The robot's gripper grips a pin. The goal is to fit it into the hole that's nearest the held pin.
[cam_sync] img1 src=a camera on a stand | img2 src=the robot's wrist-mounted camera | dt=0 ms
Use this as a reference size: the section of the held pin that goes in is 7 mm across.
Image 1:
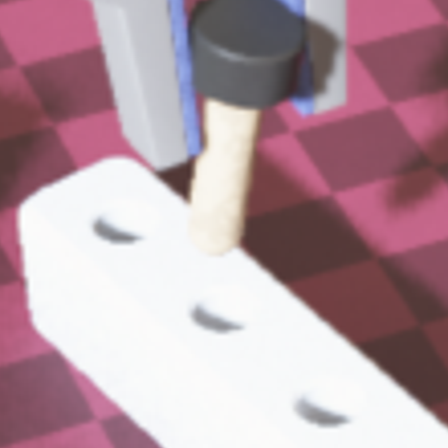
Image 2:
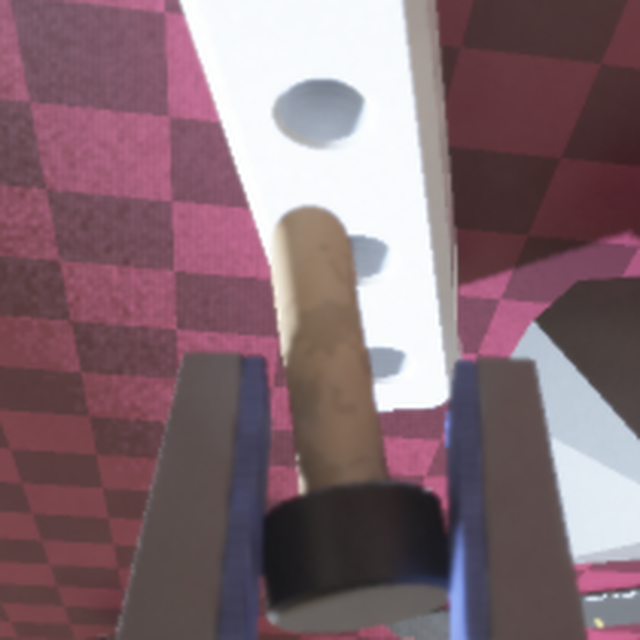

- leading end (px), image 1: [211, 249]
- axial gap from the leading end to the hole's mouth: 11 mm
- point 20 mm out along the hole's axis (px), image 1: [215, 186]
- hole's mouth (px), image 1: [224, 309]
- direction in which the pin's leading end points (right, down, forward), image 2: [-0.16, -0.91, 0.39]
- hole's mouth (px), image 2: [324, 115]
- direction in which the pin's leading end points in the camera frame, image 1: [-0.19, 0.67, 0.72]
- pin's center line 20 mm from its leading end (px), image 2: [336, 423]
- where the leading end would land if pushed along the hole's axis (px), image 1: [216, 314]
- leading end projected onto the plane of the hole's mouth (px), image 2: [309, 117]
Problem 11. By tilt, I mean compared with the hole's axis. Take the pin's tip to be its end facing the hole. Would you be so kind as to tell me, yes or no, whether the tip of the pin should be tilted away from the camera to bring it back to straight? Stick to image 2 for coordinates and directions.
Yes
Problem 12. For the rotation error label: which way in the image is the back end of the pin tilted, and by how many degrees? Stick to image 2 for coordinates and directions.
Right, 10°
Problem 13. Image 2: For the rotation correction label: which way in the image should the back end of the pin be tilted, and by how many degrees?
Left, 10°
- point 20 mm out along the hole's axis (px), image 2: [316, 299]
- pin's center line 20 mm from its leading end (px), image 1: [232, 124]
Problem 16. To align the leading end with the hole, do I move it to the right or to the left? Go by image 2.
right
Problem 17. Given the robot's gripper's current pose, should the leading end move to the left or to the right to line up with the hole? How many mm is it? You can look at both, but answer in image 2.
1 mm right
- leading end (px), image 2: [304, 211]
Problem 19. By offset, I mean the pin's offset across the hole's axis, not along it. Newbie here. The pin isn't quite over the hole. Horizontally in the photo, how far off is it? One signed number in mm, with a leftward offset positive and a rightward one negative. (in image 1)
+1 mm
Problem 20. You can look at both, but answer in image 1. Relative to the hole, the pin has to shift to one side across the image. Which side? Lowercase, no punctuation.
right
